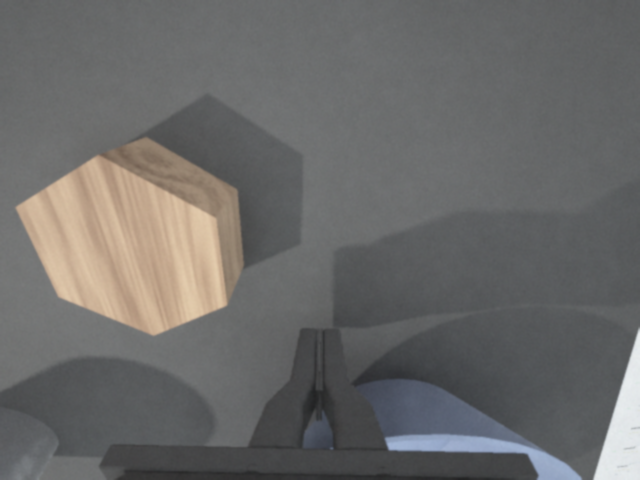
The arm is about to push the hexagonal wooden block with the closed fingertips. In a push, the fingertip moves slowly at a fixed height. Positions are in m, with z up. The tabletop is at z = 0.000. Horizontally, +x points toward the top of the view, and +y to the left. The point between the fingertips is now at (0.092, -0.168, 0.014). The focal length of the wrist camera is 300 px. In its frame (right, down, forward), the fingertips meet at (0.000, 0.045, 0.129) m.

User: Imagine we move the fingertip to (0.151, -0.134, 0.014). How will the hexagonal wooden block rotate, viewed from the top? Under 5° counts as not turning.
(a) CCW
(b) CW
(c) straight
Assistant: a

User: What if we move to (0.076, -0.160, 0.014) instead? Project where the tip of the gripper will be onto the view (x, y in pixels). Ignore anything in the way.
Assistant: (303, 367)

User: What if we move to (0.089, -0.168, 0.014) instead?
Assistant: (319, 347)

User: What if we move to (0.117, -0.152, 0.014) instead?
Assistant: (277, 297)
